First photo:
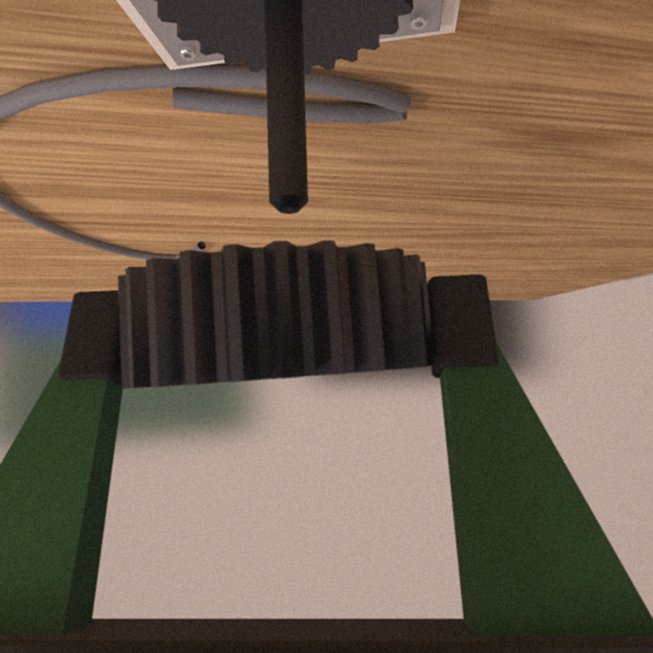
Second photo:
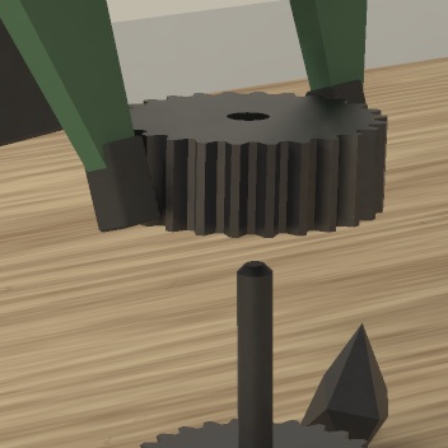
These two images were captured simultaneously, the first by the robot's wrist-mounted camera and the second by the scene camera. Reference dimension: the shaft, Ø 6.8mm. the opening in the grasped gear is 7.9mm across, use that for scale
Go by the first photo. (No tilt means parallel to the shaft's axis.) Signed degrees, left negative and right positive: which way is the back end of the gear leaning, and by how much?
+2°

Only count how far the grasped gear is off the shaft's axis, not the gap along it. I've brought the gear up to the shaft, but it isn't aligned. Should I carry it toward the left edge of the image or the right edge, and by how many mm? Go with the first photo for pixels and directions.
The right edge, 2.4 mm
